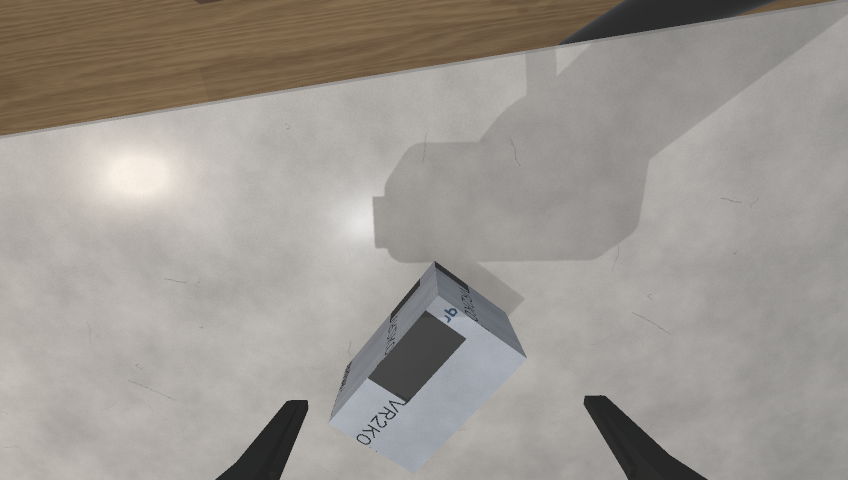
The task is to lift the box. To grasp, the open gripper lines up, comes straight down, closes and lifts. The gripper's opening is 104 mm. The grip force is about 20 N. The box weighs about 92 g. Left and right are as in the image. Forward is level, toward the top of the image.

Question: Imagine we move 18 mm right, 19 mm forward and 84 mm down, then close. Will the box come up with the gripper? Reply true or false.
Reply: false

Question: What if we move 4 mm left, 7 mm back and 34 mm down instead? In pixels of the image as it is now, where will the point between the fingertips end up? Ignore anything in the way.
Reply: (433, 361)
